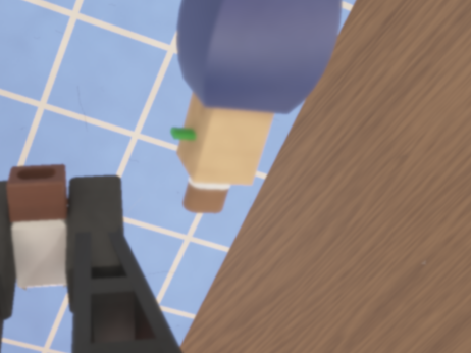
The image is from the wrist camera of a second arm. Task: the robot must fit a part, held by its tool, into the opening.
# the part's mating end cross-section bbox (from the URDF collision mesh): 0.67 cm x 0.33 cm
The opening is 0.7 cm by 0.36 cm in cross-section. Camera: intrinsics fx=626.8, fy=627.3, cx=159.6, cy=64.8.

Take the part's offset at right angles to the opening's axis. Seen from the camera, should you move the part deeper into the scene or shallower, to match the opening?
Deeper
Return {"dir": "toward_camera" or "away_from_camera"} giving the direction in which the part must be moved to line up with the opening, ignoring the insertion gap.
{"dir": "away_from_camera"}
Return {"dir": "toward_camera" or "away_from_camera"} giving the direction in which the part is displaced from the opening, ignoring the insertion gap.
{"dir": "toward_camera"}
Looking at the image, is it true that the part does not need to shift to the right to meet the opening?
Yes
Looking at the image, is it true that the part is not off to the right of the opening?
No
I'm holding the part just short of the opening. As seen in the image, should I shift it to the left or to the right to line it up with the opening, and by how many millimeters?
To the left, 27.4 mm
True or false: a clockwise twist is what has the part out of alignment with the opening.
False
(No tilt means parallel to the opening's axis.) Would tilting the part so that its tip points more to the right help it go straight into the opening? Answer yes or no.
yes
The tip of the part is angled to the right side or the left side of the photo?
It is angled to the left side.
